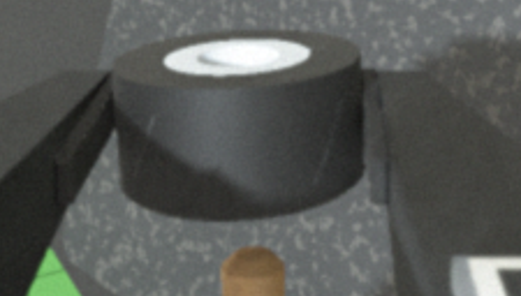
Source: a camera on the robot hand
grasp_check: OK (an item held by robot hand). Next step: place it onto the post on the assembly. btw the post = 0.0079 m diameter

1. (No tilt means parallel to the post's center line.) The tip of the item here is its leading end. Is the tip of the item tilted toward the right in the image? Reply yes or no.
yes
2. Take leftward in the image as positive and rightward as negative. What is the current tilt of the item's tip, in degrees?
-2°
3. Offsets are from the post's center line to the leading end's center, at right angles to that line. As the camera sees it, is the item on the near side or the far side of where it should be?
the far side
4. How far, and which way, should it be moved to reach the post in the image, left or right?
1.1 mm right
